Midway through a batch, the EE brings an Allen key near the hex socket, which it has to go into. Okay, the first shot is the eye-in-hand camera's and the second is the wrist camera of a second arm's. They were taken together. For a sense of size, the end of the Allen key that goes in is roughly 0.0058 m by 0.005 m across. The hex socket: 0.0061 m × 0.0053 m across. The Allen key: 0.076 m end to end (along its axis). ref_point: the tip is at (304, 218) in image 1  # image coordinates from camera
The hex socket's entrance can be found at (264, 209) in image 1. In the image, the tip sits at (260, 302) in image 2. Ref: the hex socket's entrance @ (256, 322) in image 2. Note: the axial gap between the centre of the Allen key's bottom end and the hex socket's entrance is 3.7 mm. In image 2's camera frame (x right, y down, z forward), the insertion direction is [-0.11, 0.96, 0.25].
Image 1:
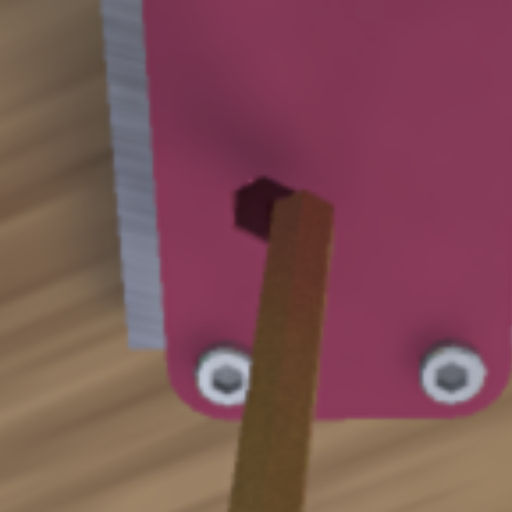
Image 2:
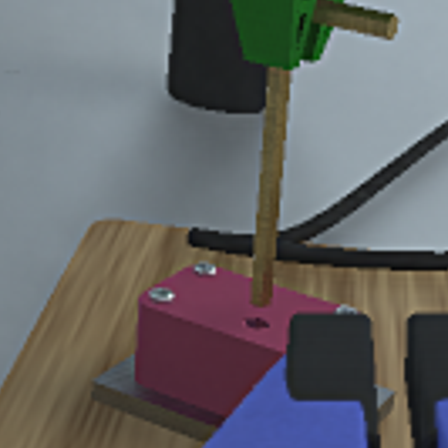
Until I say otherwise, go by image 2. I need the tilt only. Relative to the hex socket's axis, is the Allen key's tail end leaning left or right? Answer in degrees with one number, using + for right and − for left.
-1
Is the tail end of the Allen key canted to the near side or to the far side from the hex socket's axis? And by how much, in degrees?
near side, 3°
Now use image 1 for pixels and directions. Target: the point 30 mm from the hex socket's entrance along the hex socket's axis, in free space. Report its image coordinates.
(253, 404)
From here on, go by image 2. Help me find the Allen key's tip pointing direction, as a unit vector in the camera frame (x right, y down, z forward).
[-0.09, 0.95, 0.30]
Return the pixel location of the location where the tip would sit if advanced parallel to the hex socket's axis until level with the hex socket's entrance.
(259, 316)
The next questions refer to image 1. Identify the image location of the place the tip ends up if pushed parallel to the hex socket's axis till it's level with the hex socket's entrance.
(304, 196)
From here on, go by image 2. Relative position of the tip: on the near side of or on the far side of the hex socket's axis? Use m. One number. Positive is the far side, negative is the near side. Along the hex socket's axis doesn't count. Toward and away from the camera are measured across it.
0.004
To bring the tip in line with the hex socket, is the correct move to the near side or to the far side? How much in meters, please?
near side, 0.004 m
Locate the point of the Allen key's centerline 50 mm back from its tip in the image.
(277, 104)
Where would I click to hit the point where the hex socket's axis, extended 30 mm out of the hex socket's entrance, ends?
(268, 205)
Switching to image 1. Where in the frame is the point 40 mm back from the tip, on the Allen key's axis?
(268, 497)
